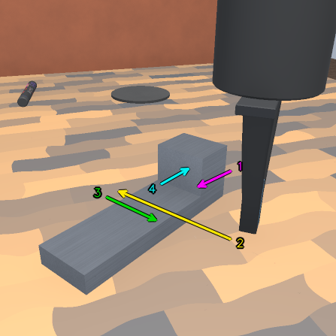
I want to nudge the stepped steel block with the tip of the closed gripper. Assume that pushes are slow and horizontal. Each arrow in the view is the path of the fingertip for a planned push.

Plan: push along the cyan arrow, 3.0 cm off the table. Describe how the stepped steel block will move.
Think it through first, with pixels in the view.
The push goes from (161, 183) to (188, 168).
In the view, it goes mostly right.
The center of mass is at (161, 197). Projected to the push's height, it's at (161, 181).
The push's line passes through the center of mass.
Pushing right, through the center of mass, slides it with almost no turn.
Answer: It slides along with almost no turn.
